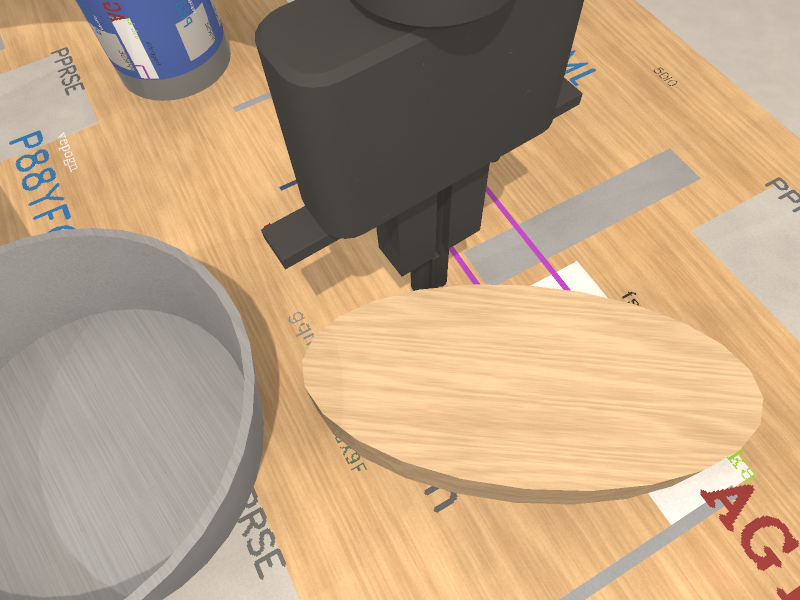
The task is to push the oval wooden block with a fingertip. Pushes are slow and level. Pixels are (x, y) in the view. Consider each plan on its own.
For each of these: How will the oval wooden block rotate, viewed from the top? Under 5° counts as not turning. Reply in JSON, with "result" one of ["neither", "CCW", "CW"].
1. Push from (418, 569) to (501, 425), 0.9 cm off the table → {"result": "neither"}
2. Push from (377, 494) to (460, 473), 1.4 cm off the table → {"result": "neither"}
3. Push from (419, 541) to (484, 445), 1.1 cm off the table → {"result": "neither"}
